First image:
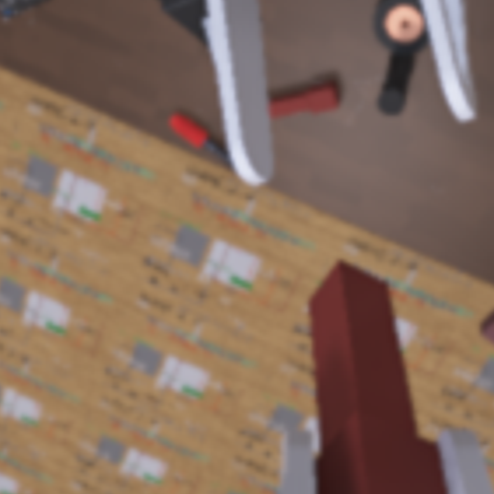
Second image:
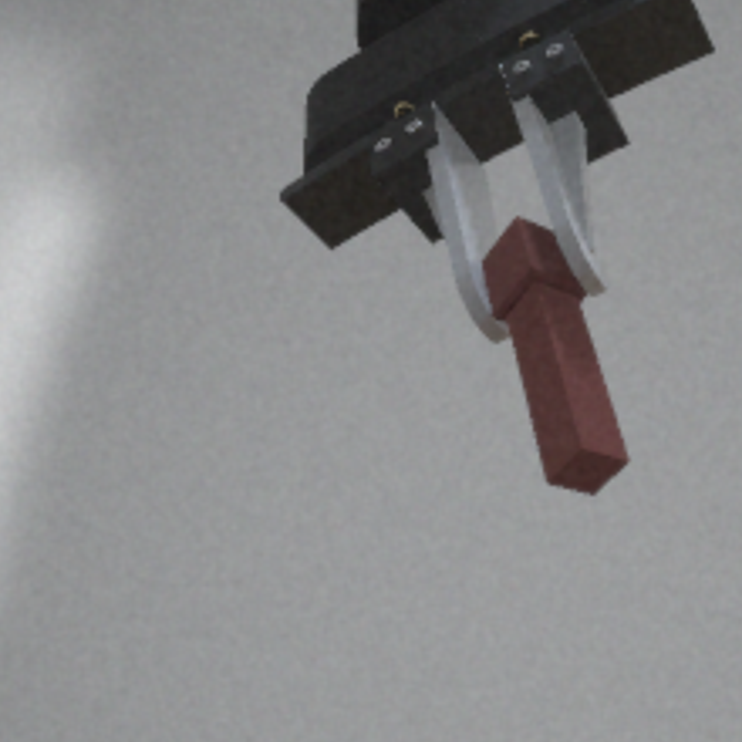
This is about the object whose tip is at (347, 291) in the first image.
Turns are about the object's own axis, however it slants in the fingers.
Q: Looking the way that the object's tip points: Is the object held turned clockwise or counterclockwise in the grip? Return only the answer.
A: clockwise
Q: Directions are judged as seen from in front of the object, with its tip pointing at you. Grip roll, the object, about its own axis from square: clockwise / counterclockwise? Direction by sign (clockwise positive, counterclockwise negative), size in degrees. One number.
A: -28
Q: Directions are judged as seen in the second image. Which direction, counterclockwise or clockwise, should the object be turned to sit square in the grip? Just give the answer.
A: clockwise
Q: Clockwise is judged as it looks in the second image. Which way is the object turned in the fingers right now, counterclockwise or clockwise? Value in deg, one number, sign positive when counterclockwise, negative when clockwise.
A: 28
